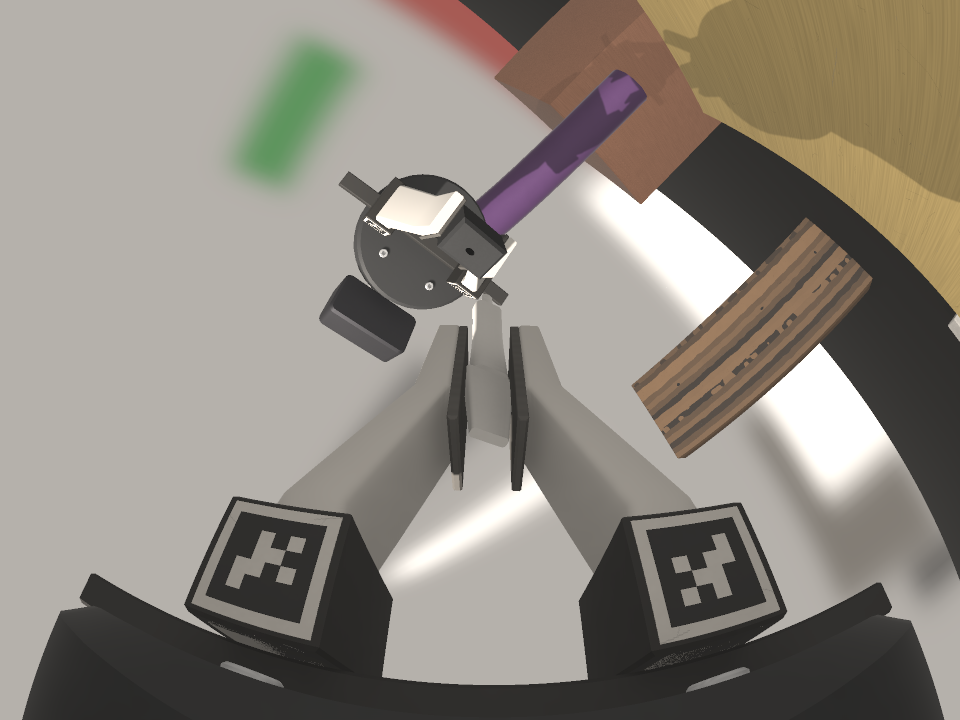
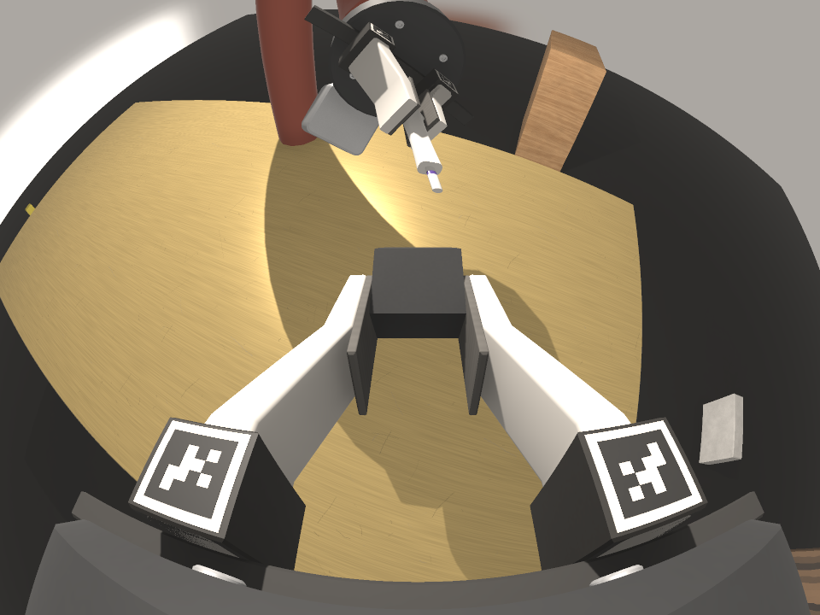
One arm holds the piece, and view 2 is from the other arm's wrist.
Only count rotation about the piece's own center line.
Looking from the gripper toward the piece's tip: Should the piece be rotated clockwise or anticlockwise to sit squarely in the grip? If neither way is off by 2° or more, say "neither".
anticlockwise
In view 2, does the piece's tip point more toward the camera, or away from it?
toward
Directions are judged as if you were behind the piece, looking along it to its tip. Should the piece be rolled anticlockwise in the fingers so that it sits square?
yes
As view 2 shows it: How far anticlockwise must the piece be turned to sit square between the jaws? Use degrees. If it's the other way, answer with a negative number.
-24
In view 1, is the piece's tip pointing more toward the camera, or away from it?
away
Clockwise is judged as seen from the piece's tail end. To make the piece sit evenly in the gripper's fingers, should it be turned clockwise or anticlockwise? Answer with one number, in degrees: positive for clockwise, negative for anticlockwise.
-24
